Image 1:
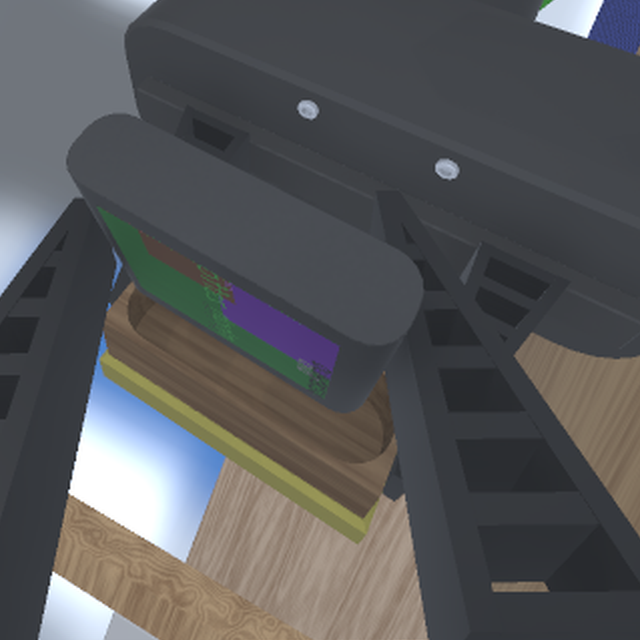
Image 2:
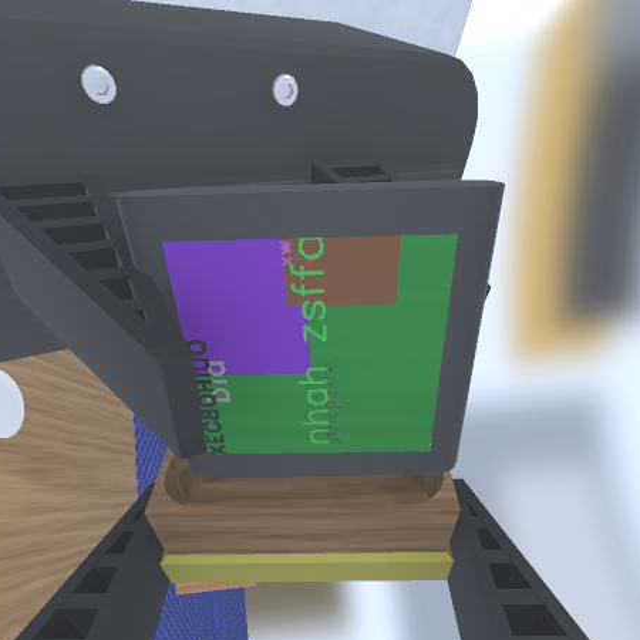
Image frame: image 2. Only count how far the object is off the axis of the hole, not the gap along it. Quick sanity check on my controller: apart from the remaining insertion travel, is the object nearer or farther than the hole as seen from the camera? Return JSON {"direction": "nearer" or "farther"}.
{"direction": "nearer"}

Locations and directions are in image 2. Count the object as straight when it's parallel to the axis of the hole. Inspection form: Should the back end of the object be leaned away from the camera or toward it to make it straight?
The back end should be leaned 12° toward the camera.

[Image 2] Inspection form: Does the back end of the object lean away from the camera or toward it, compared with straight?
The back end leans 12° away from the camera.

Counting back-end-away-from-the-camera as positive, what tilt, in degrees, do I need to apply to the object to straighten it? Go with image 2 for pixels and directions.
-12 degrees

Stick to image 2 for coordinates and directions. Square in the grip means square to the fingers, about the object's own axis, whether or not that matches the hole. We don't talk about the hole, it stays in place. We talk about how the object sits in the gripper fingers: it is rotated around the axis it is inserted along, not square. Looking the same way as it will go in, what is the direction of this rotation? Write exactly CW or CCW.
CW

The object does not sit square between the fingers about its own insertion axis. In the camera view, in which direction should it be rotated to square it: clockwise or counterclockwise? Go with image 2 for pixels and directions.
Counterclockwise

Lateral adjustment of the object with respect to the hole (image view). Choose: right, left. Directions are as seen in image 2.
Left

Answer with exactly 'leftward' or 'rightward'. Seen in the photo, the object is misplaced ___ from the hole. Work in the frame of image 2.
rightward
